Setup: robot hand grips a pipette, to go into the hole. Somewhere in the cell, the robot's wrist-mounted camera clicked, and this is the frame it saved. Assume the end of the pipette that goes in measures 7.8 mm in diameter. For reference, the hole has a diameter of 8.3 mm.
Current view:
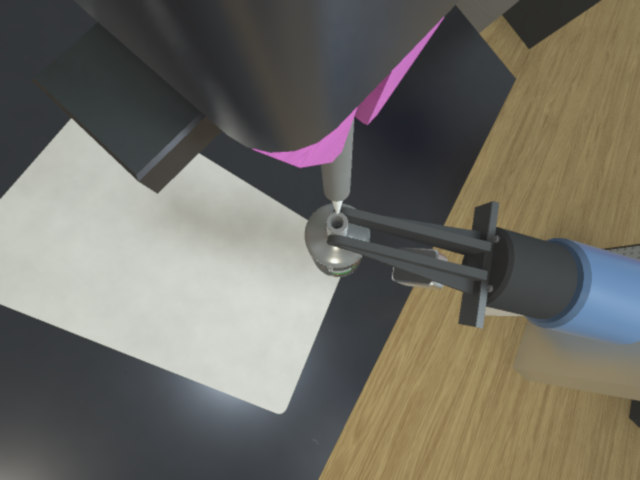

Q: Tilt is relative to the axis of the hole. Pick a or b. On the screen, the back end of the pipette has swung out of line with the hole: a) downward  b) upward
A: b
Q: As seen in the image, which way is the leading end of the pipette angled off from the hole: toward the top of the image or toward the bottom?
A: bottom
